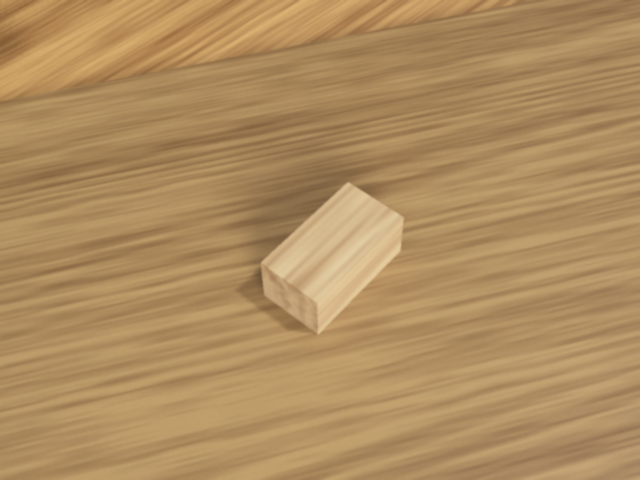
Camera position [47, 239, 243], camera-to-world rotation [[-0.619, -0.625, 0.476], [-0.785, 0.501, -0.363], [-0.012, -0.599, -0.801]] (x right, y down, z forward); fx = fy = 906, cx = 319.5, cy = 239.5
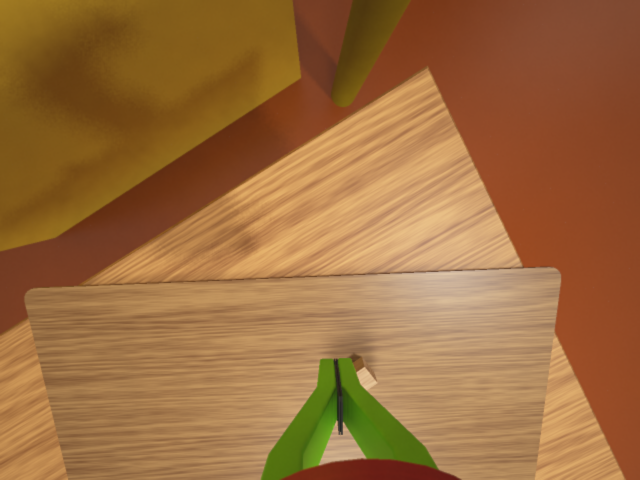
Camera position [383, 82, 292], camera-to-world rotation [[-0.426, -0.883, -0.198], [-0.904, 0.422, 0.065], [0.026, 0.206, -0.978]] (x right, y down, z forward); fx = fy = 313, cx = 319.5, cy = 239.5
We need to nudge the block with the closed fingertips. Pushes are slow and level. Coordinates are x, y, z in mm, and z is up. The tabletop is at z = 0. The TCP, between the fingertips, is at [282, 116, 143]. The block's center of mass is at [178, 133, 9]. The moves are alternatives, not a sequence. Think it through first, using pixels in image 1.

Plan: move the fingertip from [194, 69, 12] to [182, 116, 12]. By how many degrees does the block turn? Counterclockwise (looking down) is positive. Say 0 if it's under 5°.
Center of mass: [333, 256]
Path: [448, 129] to [367, 215]
The line of the push goes through the center of mass.
That leaves almost no lever to turn it.
Answer: 0

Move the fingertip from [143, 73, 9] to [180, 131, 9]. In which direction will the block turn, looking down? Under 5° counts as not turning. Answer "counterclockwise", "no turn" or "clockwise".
Center of mass: [333, 256]
Path: [546, 229] to [335, 250]
Looking along the push, its line passes 2 mm right of the center of mass.
The fingertip meets that side 47° from head-on, so it slides along it, and the force ends up right of the center of mass.
That turns it counterclockwise.
Answer: counterclockwise

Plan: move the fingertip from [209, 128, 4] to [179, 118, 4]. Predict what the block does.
Center of mass: [333, 256]
Path: [289, 198] to [367, 239]
Looking along the push, its line passes 15 mm left of the center of mass.
Pushing on the left turns it clockwise.
Answer: It slides, and turns clockwise by about 45° (seen from above).

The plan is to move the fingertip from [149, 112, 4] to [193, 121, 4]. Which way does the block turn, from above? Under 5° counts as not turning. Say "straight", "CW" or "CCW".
Center of mass: [333, 256]
Path: [444, 288] to [335, 216]
Looking along the push, its line passes 16 mm right of the center of mass.
Pushing on the right turns it counterclockwise.
Answer: CCW

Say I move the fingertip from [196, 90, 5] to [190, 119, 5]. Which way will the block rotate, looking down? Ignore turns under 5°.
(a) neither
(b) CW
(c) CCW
Center of mass: [333, 256]
Path: [400, 167] to [346, 218]
Looking along the push, its line passes 8 mm right of the center of mass.
Pushing on the right turns it counterclockwise.
Answer: c

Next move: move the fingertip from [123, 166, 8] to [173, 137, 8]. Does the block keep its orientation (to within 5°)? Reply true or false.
Center of mass: [333, 256]
Path: [366, 444] to [335, 275]
The line of the push goes through the center of mass.
The fingertip meets that side 42° from head-on, so it slides along it, and the force ends up left of the center of mass.
That turns it clockwise.
Answer: false
